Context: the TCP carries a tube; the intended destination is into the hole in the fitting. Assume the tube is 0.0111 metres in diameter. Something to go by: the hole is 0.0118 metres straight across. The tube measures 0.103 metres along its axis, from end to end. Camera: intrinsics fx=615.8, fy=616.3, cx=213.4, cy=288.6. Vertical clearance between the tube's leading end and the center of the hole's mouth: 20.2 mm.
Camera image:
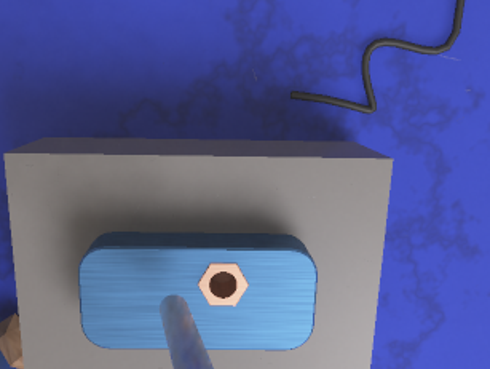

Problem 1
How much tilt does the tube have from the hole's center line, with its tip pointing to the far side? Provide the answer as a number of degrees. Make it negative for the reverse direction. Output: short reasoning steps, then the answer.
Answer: If it were straight, the tube would be seen about 21° from end-on
It's seen about 17° from end-on
Its back end leans 21 - 17 = 4° to the near side, so its tip points to the far side
Final answer: 4

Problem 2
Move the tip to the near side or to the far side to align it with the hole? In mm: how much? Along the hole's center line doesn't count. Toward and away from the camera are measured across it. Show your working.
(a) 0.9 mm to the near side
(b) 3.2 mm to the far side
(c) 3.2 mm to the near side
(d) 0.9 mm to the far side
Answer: Tip at [173, 308], hole at [223, 285]
Gap along the axis ≈ 20.2 mm
Pushed straight in, it lands at [175, 291]
Its miss has a component of 7.2 px to the far side
Scale that way ≈ 2.27 px/mm
Offset = 7.2 / 2.27 = 3.2 mm
Final answer: c

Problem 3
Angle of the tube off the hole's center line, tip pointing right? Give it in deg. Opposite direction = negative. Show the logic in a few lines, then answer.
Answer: Tip at [173, 308]
50 mm back along its center line: [188, 353]
If it were straight, that would be at [165, 365]
The difference has a component of 22.0 px right
At about 3.23 px/mm, that's 22.0 / 3.23 = 6.8 mm
Its back end leans asin(6.8 / 50) = 8° that way, so its tip points left
Final answer: -8

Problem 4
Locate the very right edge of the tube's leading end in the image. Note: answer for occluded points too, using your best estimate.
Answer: [187, 308]

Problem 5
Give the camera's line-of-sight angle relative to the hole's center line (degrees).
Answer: 19
